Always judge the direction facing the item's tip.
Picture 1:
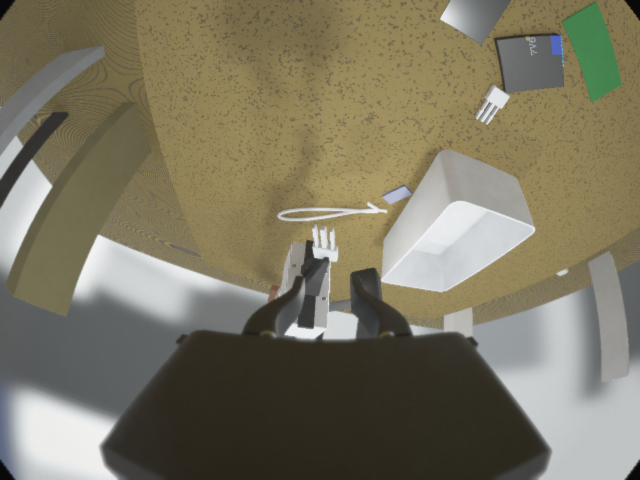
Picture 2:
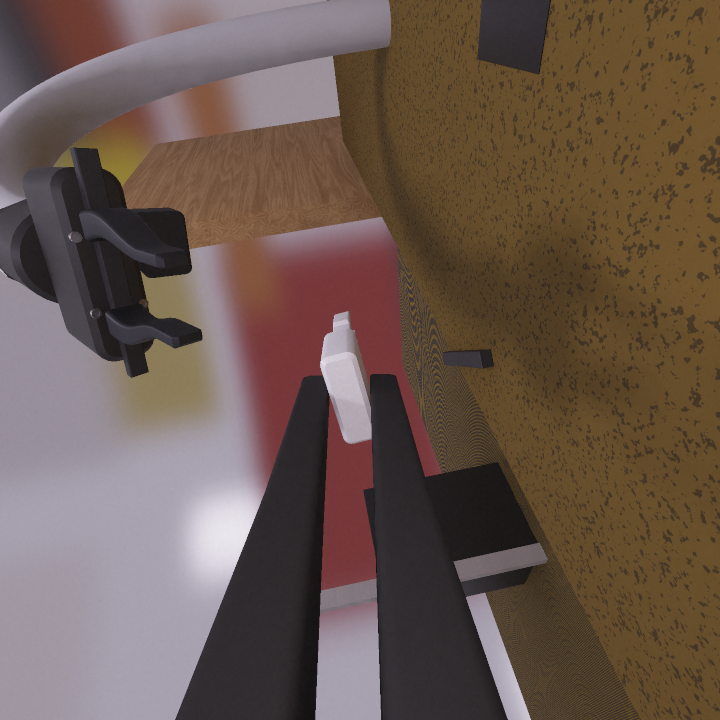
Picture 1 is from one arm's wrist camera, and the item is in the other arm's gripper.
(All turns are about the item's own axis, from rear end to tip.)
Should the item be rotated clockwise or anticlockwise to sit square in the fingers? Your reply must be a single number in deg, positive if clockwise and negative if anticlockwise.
-13
